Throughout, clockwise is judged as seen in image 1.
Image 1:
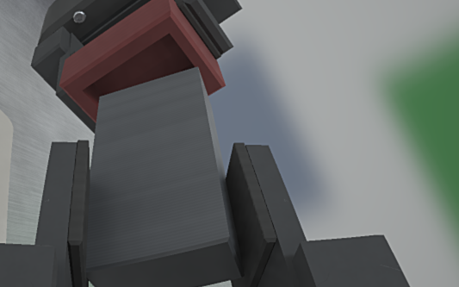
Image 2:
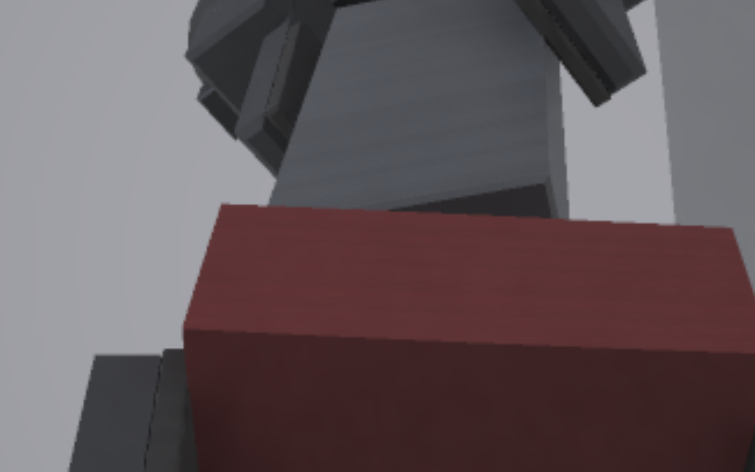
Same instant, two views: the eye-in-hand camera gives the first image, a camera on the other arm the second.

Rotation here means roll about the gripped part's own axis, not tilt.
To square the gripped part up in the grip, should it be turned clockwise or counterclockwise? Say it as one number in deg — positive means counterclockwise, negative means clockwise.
-24

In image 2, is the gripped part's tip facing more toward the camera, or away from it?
Toward

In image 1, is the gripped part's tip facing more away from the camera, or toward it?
Away

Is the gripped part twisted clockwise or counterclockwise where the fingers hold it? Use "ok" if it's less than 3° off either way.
Counterclockwise
